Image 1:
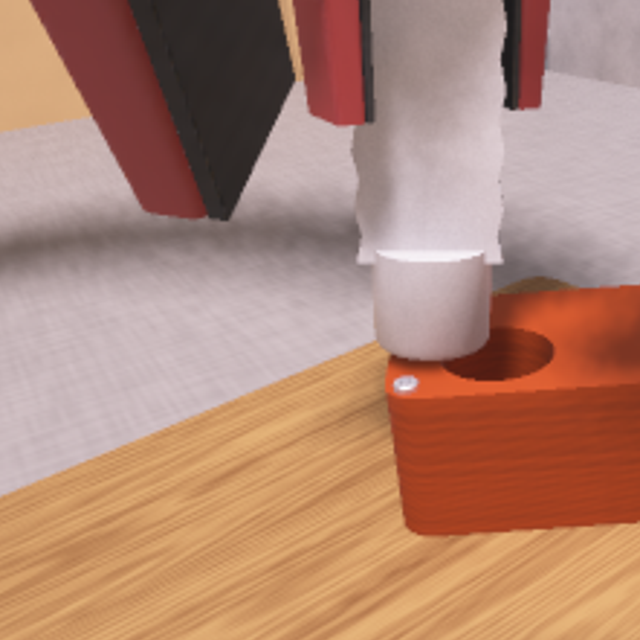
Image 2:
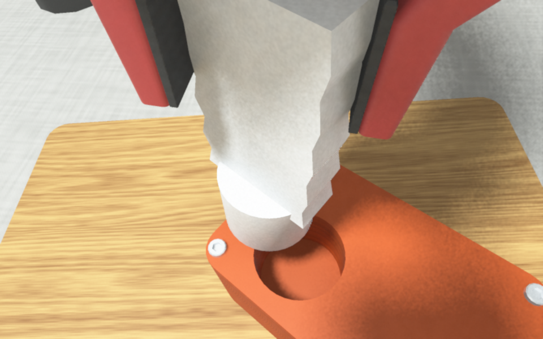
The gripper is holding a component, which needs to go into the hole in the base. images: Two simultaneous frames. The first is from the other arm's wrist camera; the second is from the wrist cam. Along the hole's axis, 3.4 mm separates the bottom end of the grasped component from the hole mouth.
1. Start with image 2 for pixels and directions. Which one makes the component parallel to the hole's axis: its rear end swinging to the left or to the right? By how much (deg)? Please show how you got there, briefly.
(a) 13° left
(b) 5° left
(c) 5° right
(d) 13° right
Bottom at [269, 211]
50 mm back along its center line: [269, 112]
If it were straight, that would be at [250, 110]
The difference has a component of 18.3 px to the right
At about 4.32 px/mm, that's 18.3 / 4.32 = 4.2 mm
Its rear end leans asin(4.2 / 50) = 5° that way, so its bottom points to the left
Final answer: b
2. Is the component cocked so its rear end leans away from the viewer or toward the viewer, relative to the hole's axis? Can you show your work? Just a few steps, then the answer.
Bottom at [269, 211]
50 mm back along its center line: [269, 112]
If it were straight, that would be at [250, 110]
The difference has a component of 4.3 px toward the viewer
At about 3.15 px/mm, that's 4.3 / 3.15 = 1.4 mm
Its rear end leans asin(1.4 / 50) = 2° that way, so its bottom points away from the viewer
Final answer: toward
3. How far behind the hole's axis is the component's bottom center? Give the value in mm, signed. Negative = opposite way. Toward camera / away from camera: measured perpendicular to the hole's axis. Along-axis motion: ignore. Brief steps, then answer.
Image 2: bottom at [269, 211], hole at [298, 253]
Image 1: bottom at [432, 337], hole at [496, 352]
Let g be the gap along the axis, d the offset away from image 2's camera, and s the offset to the right in image 2
s ≈ -8.0 mm
In image 2 it looks 14.6 mm out along the axis: 0.37 g + 0.93 d + 0.08 s = 14.6
In image 1 it looks 5.2 mm out along the axis: 0.89 g + 0.32 d + 0.32 s = 5.2
Solving: g = 3.3 mm, d = 15.1 mm
Final answer: 15.1
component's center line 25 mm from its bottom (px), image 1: [430, 244]
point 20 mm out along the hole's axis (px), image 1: [491, 280]
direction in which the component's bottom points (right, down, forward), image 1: [-0.01, 0.90, 0.44]
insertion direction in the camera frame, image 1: [0.07, 0.88, 0.48]
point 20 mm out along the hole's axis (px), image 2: [297, 227]
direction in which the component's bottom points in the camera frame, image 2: [0.00, 0.55, 0.83]
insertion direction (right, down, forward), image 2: [0.09, 0.56, 0.82]
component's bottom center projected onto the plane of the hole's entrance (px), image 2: [270, 215]
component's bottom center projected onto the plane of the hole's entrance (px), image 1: [433, 349]
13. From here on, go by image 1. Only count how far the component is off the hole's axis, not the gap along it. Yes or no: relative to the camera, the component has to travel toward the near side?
Yes
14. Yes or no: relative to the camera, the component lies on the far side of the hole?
Yes
